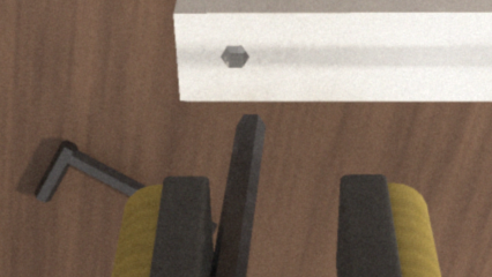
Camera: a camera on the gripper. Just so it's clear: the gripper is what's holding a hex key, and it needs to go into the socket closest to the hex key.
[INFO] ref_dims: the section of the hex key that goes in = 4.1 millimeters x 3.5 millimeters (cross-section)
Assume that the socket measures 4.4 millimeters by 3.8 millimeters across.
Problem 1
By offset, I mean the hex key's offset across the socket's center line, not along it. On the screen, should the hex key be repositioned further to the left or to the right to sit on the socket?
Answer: It should be repositioned further to the left.
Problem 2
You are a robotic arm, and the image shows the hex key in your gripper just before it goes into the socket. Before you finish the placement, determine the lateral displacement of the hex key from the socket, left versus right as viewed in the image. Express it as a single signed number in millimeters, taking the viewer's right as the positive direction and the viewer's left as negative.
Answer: +3 mm
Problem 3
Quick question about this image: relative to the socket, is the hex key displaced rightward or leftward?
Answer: It's displaced rightward.
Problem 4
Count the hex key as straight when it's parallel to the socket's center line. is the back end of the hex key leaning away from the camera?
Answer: no
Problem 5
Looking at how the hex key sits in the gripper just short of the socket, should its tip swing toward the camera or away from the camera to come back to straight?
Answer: Its tip should swing 2° toward the camera.
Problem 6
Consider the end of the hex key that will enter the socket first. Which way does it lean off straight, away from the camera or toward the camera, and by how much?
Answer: Away from the camera, 2°
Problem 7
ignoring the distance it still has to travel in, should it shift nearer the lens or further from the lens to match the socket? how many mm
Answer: nearer the lens, 2 mm
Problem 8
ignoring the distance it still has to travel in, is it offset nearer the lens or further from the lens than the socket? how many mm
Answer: further from the lens, 2 mm
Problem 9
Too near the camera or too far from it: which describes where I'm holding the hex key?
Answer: Too far from it.
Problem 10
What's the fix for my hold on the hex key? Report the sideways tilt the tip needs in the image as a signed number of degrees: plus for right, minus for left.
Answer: -2°
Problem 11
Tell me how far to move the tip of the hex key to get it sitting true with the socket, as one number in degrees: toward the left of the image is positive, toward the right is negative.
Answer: 2°
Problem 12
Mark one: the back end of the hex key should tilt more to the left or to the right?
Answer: right
